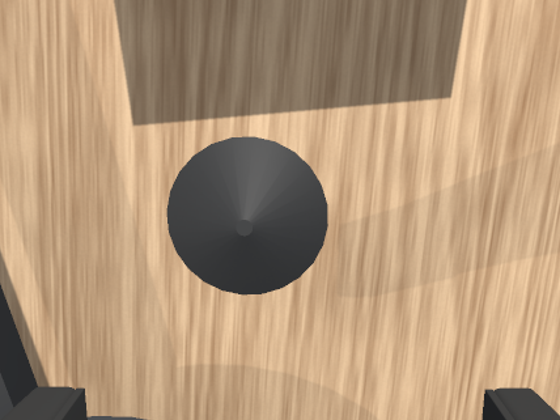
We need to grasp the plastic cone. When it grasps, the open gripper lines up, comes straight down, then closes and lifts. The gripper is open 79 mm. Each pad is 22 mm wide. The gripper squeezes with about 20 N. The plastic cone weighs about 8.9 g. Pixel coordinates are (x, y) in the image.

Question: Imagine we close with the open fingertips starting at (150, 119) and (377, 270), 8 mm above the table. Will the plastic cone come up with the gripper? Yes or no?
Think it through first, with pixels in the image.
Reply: Way in: clear.
The fingers overlap it by 6 mm from their tips.
They meet a corner or a slope.
That's too steep for friction to hold.
Answer: No
